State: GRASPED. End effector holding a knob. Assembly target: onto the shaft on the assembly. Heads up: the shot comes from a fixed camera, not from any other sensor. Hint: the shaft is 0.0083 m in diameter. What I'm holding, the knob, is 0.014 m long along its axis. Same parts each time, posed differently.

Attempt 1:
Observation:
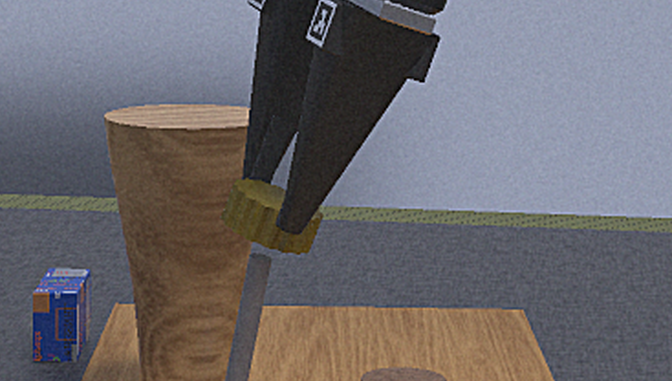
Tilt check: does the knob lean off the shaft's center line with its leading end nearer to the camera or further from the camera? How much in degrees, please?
1° further
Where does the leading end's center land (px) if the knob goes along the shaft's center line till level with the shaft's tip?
[261, 253]
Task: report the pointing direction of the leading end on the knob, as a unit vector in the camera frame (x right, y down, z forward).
[-0.35, 0.92, 0.15]

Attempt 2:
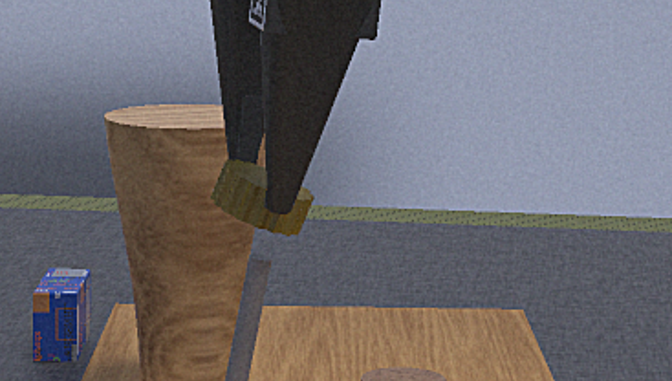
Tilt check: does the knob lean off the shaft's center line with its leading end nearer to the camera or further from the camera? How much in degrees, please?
0°
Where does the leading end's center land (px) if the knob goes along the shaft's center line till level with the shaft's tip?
[247, 255]
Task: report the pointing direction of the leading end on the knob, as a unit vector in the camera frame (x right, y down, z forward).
[-0.37, 0.92, 0.12]

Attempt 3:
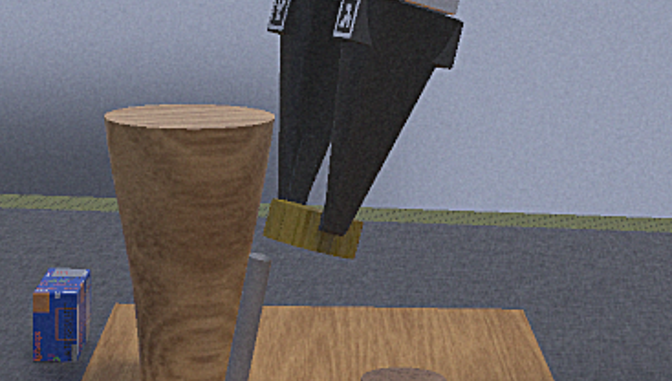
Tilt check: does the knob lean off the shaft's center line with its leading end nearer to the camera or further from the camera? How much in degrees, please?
12° nearer
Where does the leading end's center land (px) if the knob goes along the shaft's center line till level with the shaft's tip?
[305, 261]
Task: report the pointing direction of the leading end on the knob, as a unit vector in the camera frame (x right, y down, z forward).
[-0.25, 0.97, -0.07]
